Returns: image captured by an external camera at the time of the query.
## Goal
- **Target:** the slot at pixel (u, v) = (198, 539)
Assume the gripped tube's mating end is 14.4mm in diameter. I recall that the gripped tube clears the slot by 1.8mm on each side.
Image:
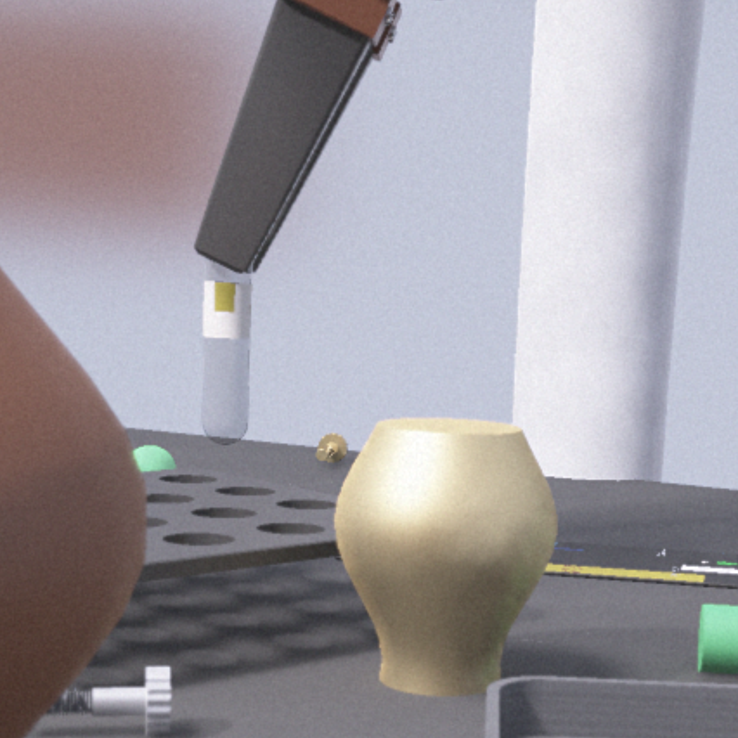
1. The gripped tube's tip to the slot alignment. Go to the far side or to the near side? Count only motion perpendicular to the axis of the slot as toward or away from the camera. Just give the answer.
Near side
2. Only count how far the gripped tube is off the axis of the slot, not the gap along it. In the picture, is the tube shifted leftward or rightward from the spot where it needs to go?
It's shifted rightward.
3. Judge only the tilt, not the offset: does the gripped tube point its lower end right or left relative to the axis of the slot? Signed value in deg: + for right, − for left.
-1
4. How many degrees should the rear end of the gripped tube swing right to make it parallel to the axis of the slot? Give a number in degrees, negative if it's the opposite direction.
-1
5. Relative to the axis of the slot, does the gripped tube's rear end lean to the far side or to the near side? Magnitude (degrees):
Far side, 1°
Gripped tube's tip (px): (224, 444)
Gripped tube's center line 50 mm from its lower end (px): (228, 282)
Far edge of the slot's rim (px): (199, 532)
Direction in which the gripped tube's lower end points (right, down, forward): [-0.05, 0.98, 0.19]
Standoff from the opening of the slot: 1.02 cm
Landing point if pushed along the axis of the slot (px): (224, 476)
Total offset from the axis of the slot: 11.18 cm
